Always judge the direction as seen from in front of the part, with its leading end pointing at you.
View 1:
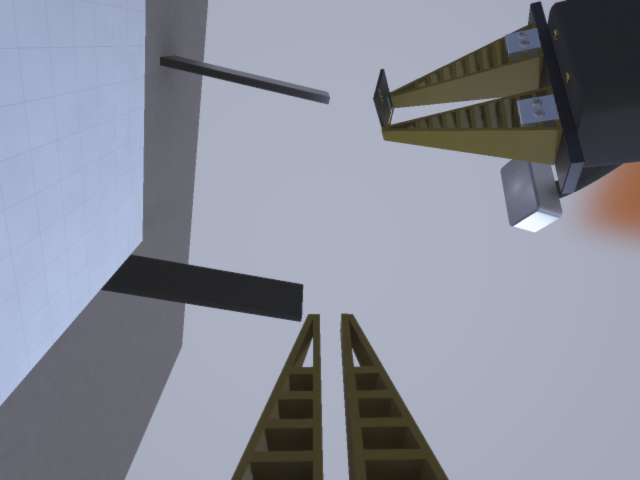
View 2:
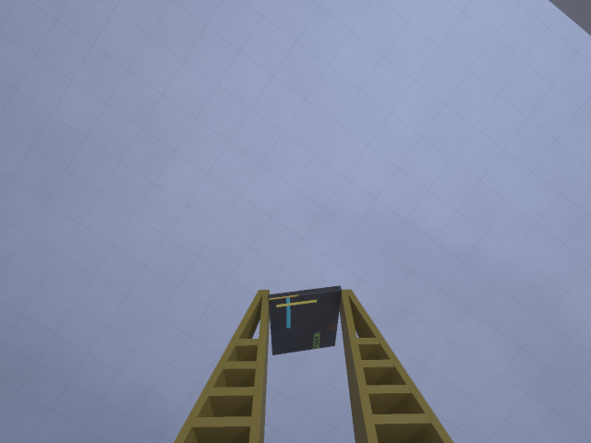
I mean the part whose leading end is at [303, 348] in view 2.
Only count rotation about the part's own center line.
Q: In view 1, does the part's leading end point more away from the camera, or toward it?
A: toward
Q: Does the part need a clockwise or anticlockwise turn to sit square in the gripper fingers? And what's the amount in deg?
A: anticlockwise, 9 degrees
